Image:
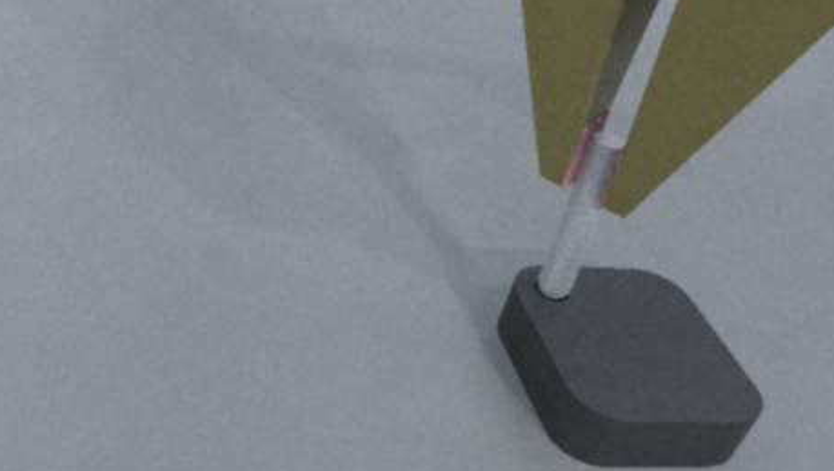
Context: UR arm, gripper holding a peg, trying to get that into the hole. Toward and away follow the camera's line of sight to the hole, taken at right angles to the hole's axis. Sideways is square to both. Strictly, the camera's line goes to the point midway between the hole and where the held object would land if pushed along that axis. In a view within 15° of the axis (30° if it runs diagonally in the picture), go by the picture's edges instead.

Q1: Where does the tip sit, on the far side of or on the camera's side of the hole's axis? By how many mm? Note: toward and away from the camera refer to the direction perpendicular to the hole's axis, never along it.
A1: Camera's side, 4.6 mm
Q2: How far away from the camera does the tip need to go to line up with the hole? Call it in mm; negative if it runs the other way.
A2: +4.6
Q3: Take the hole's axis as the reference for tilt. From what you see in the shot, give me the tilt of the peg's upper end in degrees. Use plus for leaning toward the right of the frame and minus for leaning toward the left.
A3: -2°
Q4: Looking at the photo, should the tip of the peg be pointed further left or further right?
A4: It should be pointed further left.
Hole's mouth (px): (551, 290)
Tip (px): (550, 295)
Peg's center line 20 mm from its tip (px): (576, 226)
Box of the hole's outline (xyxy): [534, 278, 569, 301]
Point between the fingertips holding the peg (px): (591, 189)
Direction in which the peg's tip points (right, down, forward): [-0.13, 0.84, 0.53]
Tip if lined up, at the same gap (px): (553, 284)
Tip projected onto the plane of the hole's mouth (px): (547, 300)
